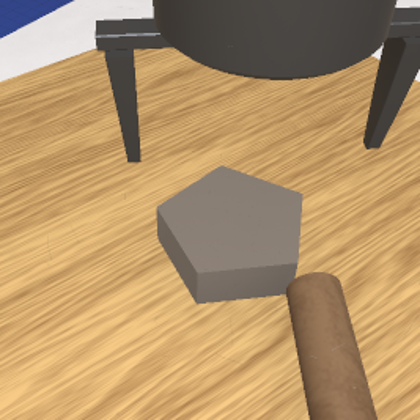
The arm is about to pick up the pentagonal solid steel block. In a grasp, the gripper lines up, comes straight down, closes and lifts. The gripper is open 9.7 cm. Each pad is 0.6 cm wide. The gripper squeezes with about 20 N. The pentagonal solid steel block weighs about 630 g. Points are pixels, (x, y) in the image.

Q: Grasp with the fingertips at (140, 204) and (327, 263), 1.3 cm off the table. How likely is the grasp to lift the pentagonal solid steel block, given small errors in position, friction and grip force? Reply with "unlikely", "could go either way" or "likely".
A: likely
